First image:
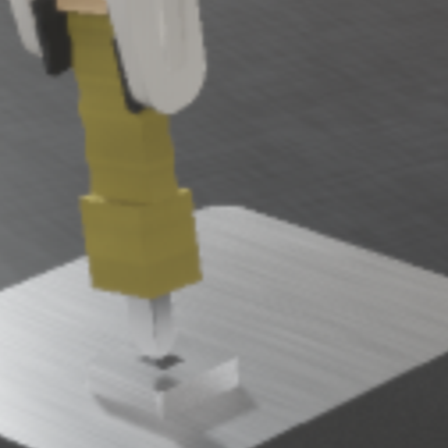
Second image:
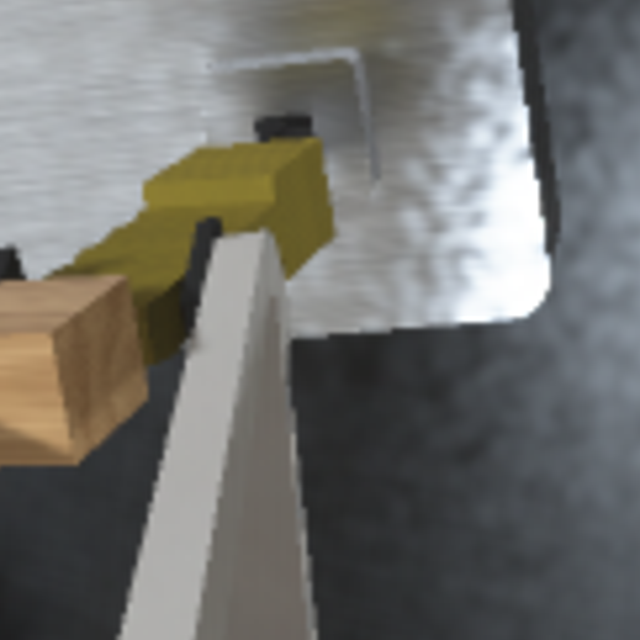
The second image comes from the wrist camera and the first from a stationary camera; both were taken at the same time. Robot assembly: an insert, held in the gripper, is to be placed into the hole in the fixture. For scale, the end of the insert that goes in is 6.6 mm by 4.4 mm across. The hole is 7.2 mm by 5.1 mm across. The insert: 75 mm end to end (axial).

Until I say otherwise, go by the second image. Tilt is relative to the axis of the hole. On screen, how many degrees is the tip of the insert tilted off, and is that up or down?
2°, down

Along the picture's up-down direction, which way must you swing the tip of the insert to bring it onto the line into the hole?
Upward

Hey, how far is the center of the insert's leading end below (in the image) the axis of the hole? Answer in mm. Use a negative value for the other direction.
2.4

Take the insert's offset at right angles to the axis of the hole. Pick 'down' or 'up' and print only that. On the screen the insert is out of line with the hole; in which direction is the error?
down
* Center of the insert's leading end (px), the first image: (156, 354)
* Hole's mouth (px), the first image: (160, 359)
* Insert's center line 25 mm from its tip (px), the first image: (137, 212)
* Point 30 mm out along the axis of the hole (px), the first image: (145, 196)
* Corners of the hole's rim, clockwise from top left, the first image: (135, 359), (158, 348), (186, 359), (163, 370)
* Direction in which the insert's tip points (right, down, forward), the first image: [0.09, 0.97, 0.23]
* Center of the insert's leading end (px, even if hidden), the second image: (304, 162)
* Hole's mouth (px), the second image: (284, 135)
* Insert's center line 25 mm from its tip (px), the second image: (225, 223)
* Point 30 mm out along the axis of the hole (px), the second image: (222, 218)
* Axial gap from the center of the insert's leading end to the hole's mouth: 2.7 mm
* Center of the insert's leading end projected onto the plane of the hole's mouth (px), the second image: (308, 155)
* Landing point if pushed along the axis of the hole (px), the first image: (157, 369)

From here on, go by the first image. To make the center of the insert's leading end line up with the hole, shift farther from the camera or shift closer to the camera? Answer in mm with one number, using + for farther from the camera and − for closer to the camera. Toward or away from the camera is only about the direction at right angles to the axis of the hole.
3.8

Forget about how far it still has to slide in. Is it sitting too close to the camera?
Yes
